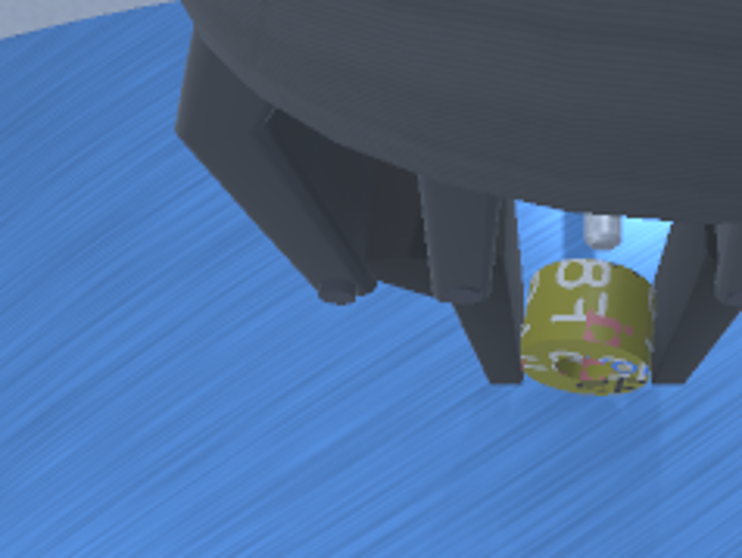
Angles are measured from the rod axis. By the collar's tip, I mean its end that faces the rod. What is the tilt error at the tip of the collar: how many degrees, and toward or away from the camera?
6° away from the camera
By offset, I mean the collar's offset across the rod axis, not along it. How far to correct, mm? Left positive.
-2 mm
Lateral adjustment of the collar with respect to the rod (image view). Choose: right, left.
Right
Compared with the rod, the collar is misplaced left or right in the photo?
Left
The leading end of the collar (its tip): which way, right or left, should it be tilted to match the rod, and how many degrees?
Left, 6°
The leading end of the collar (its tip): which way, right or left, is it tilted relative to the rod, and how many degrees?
Right, 6°
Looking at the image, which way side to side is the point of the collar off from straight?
Right
